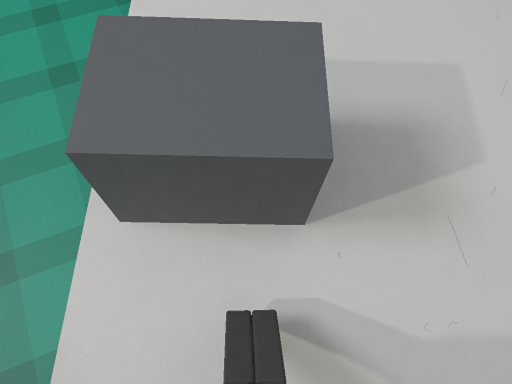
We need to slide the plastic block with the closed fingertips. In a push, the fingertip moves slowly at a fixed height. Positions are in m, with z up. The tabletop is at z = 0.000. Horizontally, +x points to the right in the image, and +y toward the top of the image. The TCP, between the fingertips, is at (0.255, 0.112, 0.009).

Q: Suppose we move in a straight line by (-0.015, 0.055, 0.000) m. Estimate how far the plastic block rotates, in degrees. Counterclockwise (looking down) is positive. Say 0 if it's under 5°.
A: 0

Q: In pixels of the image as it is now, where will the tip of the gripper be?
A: (213, 174)

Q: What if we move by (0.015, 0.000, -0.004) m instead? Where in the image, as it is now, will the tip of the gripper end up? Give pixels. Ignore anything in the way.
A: (292, 319)

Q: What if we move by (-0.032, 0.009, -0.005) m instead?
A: (162, 294)
